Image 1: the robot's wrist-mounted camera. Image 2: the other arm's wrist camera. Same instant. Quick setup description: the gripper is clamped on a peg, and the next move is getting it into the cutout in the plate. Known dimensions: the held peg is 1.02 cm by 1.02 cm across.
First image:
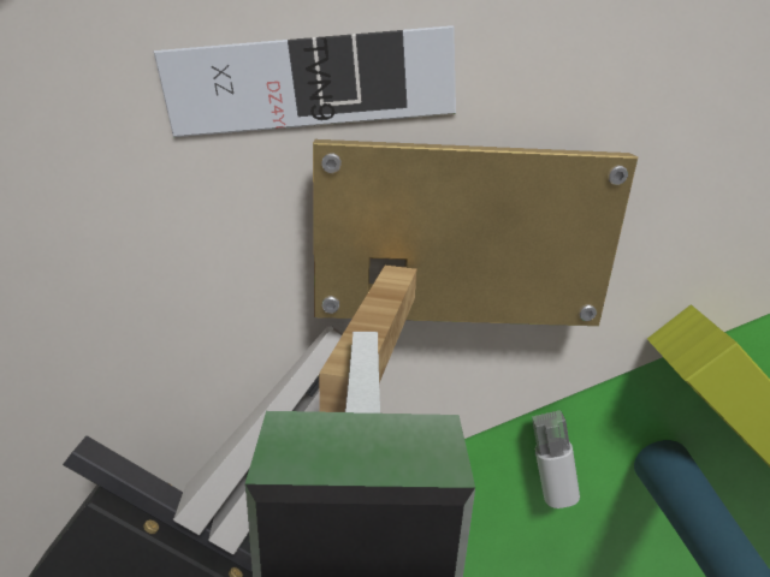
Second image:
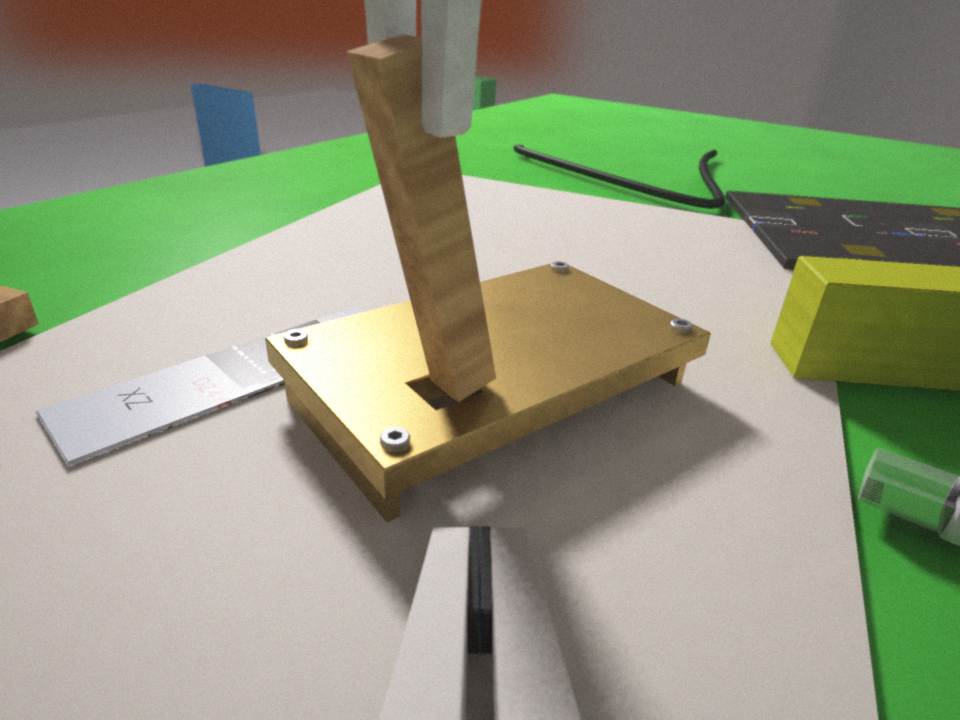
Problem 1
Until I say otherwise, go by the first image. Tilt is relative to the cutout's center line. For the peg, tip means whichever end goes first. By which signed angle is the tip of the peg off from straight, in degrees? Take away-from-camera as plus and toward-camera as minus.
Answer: +2°
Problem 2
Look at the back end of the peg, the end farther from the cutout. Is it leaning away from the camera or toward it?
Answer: Toward it
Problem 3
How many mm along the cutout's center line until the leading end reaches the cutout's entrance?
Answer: 1.4 mm
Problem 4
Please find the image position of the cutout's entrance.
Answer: (387, 276)
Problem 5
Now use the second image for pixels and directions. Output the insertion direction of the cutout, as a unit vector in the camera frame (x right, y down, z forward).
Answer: [-0.05, 0.86, 0.51]
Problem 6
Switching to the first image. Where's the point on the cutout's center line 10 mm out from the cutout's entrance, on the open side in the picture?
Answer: (388, 288)
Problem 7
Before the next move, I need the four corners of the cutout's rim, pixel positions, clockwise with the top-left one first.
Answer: (369, 258), (406, 259), (404, 293), (368, 291)
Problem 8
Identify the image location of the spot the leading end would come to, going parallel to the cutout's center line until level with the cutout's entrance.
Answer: (399, 280)
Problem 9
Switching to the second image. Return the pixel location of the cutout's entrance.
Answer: (443, 387)
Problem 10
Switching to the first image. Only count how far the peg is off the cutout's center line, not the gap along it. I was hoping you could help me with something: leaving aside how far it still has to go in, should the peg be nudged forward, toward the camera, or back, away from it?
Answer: forward
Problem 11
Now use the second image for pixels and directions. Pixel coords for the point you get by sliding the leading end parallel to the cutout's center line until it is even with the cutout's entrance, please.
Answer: (463, 384)
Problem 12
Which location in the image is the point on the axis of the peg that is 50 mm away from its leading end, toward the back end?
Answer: (414, 150)
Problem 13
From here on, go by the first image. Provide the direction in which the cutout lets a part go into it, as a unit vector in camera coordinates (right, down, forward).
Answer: [-0.02, -0.42, 0.91]
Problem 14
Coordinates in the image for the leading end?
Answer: (400, 281)
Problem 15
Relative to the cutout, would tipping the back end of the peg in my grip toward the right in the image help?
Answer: Yes
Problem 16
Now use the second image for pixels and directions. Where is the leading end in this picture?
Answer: (463, 379)
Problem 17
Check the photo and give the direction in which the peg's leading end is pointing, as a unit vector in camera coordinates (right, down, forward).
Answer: [0.14, 0.77, 0.62]
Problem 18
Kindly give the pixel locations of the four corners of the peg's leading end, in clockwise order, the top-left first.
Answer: (430, 380), (467, 357), (496, 378), (458, 402)
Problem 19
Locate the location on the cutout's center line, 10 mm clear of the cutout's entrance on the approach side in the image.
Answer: (444, 346)
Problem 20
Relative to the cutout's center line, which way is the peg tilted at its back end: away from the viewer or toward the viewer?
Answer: Toward
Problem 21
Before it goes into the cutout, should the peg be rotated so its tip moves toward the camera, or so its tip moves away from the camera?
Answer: It should be rotated so its tip moves toward the camera.
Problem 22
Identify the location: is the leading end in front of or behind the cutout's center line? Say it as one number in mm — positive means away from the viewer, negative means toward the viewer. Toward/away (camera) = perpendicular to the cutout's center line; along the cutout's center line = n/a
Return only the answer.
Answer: 1.3
